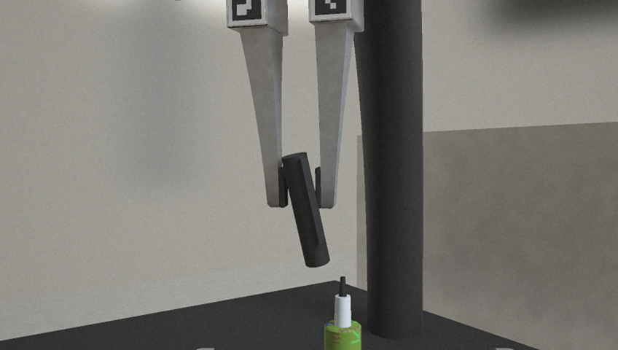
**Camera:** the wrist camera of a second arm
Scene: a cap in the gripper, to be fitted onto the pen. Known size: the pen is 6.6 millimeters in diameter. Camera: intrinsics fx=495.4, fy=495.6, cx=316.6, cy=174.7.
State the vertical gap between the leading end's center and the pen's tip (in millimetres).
1.4
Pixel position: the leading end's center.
(317, 262)
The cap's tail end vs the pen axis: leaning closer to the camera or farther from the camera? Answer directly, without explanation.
closer
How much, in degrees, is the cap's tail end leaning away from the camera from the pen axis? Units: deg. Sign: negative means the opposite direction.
-8
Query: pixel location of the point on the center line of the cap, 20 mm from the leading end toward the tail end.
(308, 219)
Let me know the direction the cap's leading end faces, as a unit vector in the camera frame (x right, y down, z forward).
[0.21, 0.96, 0.18]
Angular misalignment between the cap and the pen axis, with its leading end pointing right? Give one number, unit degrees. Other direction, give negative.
+12
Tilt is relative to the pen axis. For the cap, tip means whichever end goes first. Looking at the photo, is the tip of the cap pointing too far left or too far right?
It's pointing too far right.
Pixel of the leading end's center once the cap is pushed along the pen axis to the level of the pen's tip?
(317, 266)
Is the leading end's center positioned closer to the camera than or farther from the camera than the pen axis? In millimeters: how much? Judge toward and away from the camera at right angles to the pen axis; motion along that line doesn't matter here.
18.7 mm farther
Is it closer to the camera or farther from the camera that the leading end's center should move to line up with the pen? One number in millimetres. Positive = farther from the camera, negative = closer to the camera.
-18.7
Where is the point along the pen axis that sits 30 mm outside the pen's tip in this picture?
(342, 200)
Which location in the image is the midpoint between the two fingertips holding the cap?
(301, 207)
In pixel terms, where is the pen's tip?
(342, 276)
